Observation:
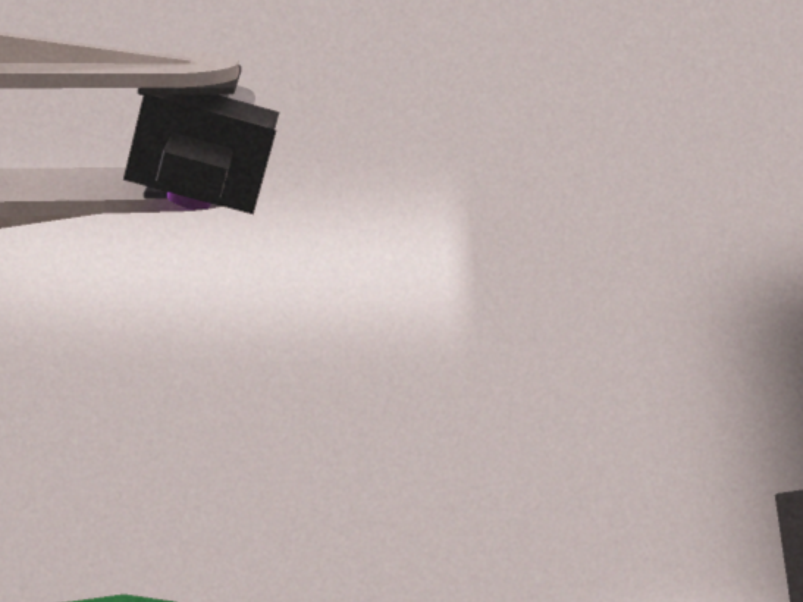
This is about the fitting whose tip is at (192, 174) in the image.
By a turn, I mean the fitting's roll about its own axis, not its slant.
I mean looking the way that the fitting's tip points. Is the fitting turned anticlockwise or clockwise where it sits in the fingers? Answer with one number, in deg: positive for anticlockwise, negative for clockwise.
+16
